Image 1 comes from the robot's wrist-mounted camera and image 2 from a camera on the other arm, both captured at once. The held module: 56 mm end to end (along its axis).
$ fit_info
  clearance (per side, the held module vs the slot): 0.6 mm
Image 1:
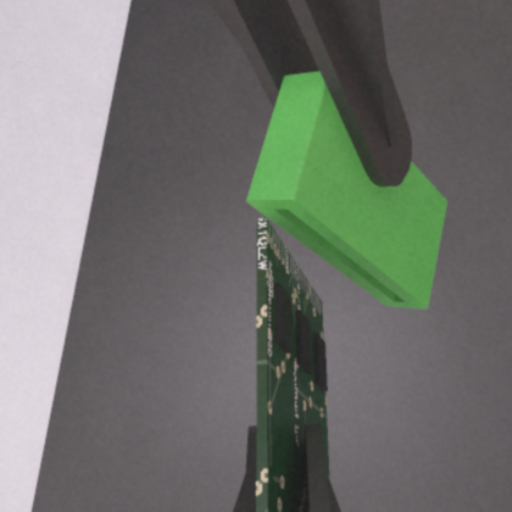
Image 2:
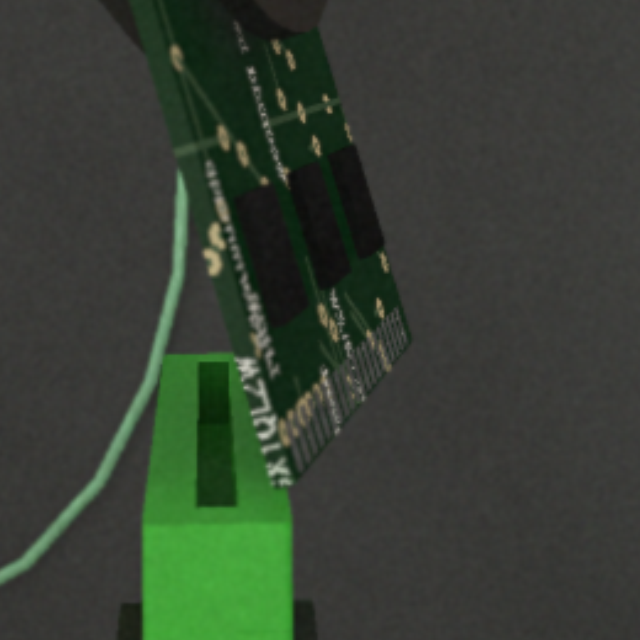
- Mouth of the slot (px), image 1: [347, 261]
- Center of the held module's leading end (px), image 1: [293, 264]
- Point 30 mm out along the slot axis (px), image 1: [306, 431]
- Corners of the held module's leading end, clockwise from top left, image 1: [257, 218], [266, 217], [321, 300], [314, 301]
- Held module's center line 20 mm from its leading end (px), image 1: [296, 370]
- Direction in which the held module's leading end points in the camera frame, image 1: [-0.04, -0.86, 0.50]
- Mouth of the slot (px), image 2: [214, 421]
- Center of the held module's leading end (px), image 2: [355, 404]
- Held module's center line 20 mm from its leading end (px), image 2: [284, 168]
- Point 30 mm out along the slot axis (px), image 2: [212, 52]
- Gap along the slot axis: 1.2 mm
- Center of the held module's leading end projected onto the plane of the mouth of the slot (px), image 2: [355, 419]
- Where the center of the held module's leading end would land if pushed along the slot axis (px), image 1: [295, 258]
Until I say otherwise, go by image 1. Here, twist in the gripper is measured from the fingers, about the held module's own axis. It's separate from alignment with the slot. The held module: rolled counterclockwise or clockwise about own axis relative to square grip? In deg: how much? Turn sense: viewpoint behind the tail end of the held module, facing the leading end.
14.7° counterclockwise
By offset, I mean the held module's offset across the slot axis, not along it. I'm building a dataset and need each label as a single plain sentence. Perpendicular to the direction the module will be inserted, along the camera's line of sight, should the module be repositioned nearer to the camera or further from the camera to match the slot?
It should be repositioned nearer to the camera.
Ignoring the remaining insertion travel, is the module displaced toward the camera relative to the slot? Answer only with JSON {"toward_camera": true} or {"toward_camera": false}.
{"toward_camera": false}
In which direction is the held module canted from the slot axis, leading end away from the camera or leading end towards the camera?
Away
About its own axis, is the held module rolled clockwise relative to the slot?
Yes
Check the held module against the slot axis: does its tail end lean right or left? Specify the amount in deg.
15.4° right
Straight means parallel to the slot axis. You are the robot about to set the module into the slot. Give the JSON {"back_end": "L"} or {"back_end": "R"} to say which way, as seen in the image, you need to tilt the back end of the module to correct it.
{"back_end": "L"}
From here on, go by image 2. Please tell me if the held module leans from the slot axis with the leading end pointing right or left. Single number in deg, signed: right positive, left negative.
16.3
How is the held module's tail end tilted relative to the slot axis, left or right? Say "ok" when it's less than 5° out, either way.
Left
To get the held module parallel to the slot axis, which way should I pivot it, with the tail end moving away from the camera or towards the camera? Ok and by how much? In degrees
3.3° towards
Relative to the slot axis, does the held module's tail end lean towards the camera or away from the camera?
Away
